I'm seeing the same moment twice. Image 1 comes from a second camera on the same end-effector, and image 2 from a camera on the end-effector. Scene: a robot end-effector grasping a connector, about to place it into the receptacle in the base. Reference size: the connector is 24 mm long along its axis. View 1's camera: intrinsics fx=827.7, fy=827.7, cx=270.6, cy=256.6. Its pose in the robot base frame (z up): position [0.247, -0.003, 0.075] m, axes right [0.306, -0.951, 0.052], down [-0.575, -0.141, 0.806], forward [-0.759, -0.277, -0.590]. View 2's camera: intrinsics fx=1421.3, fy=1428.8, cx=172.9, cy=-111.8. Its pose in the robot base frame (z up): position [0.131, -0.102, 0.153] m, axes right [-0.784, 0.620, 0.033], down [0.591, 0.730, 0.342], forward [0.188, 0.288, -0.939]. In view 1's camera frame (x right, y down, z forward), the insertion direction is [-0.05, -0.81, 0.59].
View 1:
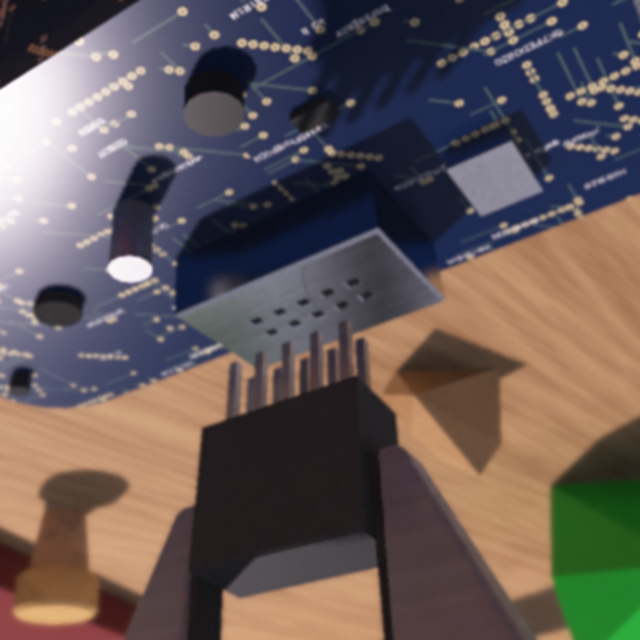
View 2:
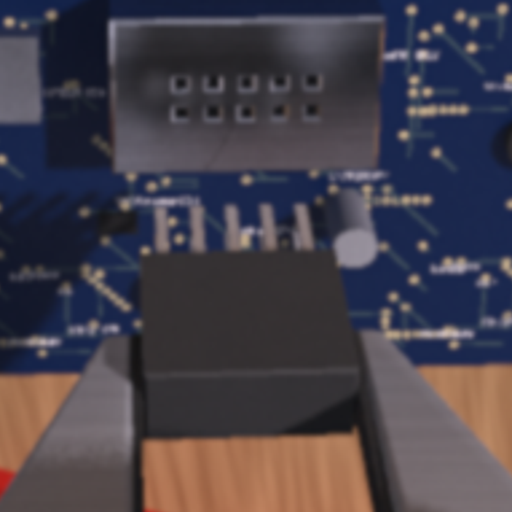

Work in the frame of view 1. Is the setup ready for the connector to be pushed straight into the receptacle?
Not yet. Tilt the connector's back end 4° right and 6° away from the camera, pivoting on its tip. Move the connector 2.0 mm right and 8.4 mm away from the camera. Then push it straight in.
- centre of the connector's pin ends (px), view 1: (297, 352)
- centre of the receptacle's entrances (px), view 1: (310, 309)
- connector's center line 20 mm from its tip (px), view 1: (296, 529)
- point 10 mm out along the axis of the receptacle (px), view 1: (317, 381)
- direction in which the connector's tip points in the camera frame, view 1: [0.02, -0.74, 0.67]
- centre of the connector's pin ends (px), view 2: (230, 223)
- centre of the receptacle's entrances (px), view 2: (246, 98)
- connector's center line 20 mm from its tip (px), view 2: (247, 375)
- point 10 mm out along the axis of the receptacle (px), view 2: (254, 146)
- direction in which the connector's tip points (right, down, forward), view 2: [-0.04, -0.46, 0.89]
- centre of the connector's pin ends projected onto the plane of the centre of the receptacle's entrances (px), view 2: (223, 167)
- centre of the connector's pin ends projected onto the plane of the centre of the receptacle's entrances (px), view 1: (290, 272)

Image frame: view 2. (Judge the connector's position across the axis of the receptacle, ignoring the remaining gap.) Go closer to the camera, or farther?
Closer.
